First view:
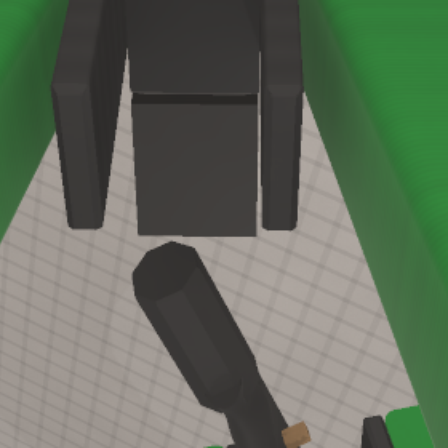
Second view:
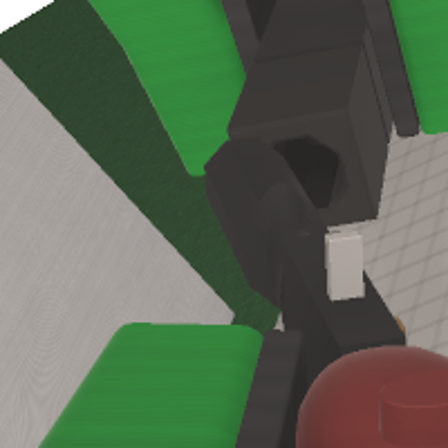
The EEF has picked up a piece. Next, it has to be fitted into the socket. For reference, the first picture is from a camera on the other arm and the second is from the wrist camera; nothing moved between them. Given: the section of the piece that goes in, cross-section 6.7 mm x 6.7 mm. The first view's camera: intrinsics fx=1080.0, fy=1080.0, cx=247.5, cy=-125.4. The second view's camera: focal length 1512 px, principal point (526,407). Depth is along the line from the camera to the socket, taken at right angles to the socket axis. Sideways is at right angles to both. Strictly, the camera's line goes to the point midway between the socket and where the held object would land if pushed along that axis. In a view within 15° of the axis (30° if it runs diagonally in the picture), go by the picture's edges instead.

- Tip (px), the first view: (163,270)
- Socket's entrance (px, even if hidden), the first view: (199,196)
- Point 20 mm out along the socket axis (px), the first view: (202,336)
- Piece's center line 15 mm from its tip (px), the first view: (217,363)
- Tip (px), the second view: (244,174)
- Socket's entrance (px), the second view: (302,177)
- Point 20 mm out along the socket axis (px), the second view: (273,286)
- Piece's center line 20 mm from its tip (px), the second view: (299,275)
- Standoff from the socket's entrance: 6.0 mm
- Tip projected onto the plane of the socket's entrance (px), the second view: (254,145)
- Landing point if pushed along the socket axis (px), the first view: (162,224)
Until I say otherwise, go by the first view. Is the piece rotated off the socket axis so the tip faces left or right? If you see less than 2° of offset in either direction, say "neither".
Left
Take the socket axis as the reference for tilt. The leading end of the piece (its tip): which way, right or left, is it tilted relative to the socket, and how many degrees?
Left, 20°
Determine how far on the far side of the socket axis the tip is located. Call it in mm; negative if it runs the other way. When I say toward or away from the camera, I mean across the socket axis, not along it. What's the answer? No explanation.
-3.4
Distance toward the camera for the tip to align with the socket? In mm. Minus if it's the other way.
-3.4
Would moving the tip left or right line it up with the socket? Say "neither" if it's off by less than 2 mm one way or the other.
Right
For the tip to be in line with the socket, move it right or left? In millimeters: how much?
3.7 mm right
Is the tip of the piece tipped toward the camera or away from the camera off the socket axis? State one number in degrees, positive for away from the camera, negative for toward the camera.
-1
